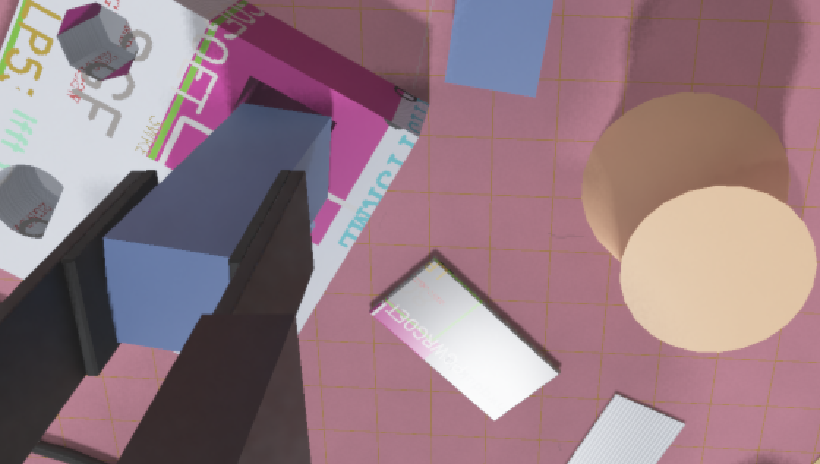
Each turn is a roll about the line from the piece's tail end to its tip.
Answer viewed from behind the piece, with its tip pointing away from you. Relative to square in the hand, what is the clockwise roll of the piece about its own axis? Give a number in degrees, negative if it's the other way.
7
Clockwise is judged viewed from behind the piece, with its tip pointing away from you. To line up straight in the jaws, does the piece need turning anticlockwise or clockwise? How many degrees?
Anticlockwise, 7°
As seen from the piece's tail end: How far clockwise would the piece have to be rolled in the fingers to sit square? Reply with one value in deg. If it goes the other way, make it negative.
-7
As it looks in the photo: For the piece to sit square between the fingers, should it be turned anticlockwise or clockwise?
Anticlockwise
